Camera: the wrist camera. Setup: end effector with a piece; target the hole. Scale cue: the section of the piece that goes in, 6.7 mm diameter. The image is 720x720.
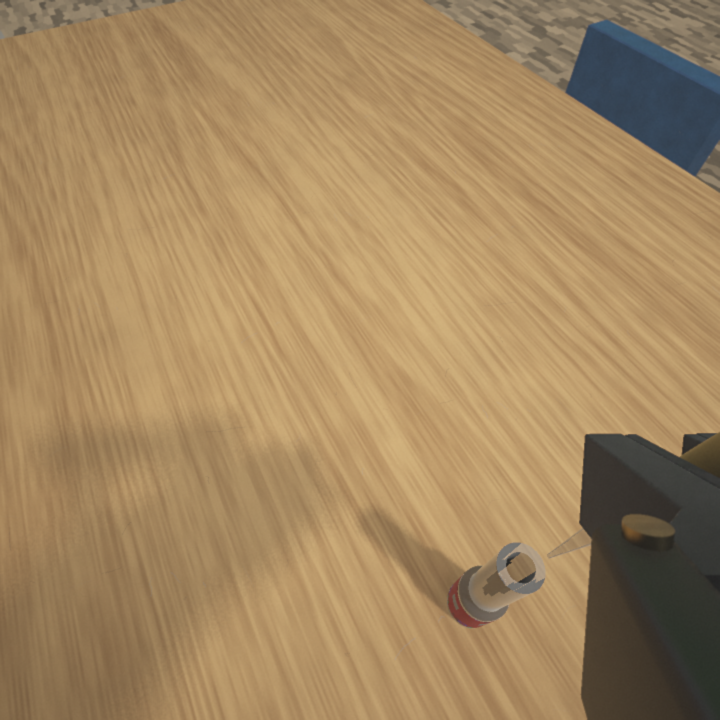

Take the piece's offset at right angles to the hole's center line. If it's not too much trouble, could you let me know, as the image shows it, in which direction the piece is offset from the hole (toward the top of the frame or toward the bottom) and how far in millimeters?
Toward the bottom of the frame, 1 mm
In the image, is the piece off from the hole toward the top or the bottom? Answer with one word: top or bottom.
bottom
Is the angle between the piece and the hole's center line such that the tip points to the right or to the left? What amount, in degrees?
Right, 1 degree
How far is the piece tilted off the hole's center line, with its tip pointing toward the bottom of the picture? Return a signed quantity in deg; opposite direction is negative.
-2
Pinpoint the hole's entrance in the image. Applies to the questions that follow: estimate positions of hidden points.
[520, 567]
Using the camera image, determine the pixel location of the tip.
[549, 556]
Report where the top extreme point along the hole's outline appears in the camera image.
[518, 552]
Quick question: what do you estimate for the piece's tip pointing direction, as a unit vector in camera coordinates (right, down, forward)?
[0.02, 0.52, 0.85]
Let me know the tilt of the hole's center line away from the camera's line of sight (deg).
19 degrees
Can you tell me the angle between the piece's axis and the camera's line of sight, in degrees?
21 degrees
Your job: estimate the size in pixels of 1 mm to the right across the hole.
2.8
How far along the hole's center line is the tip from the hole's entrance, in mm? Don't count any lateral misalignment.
27 mm
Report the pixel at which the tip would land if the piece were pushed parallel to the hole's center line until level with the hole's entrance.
[524, 571]
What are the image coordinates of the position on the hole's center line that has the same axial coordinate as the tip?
[544, 551]
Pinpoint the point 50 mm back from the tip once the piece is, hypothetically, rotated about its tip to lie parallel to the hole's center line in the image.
[623, 507]
